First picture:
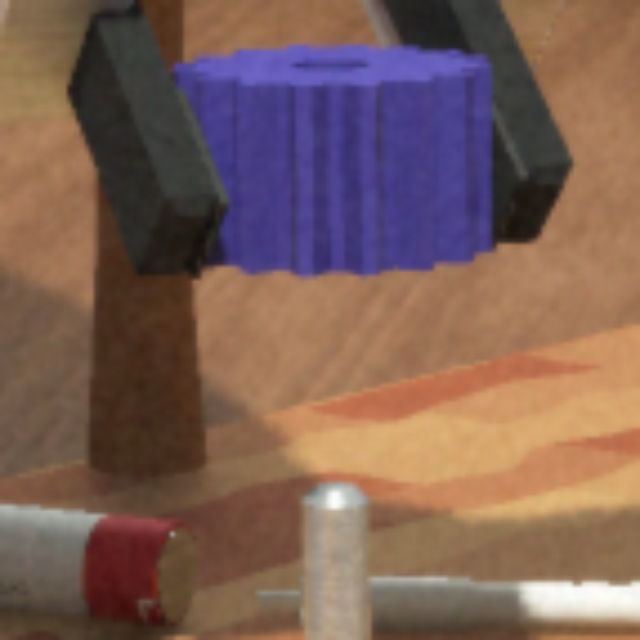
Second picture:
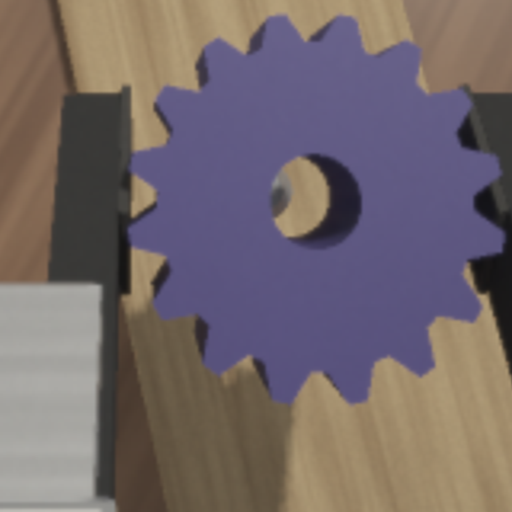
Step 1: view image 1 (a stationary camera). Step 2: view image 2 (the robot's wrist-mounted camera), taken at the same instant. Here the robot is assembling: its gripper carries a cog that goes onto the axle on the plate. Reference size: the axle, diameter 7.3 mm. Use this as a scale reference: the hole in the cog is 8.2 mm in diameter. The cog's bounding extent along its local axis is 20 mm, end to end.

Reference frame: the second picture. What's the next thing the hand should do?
It's lined up and straight, so guide it straight on.
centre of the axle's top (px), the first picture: (335, 487)
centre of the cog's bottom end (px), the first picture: (333, 248)
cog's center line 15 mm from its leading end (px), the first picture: (331, 108)
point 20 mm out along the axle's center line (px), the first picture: (334, 304)
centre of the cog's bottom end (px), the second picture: (289, 195)
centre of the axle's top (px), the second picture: (264, 190)
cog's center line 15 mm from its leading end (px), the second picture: (309, 199)
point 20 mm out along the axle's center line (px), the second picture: (282, 194)
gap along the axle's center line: 26.0 mm
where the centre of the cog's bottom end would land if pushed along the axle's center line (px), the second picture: (265, 190)
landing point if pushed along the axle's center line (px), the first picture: (335, 487)
